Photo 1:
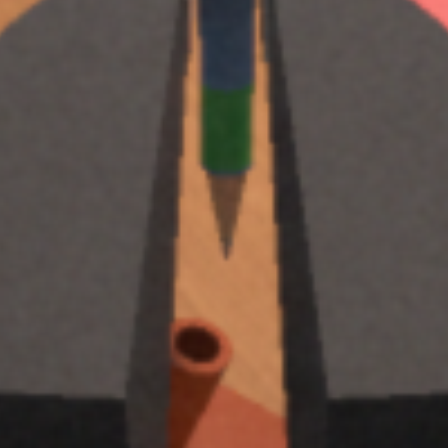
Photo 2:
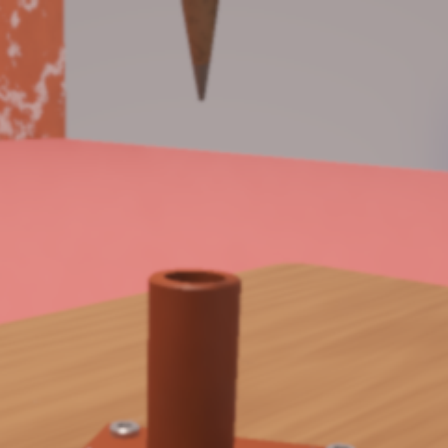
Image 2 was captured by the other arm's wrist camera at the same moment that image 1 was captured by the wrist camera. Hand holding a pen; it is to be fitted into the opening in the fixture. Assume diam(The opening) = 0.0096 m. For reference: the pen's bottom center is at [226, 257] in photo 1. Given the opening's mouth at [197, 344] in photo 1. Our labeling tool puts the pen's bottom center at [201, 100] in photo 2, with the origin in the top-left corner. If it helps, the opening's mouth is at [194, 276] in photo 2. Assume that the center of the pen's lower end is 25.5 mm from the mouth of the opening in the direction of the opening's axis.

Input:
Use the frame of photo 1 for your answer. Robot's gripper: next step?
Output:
Tilt the pen's top 17° to the right, pivoting on its bottom. Shift the pen 1.6 mm to the right. Then slide it straight in.
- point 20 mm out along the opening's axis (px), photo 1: [226, 279]
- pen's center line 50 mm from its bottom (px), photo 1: [226, 7]
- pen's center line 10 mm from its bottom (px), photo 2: [200, 25]
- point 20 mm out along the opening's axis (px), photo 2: [198, 139]
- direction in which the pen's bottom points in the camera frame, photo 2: [0.02, 0.78, 0.62]
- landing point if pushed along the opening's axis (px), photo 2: [196, 279]
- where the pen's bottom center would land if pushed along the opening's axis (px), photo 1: [189, 342]
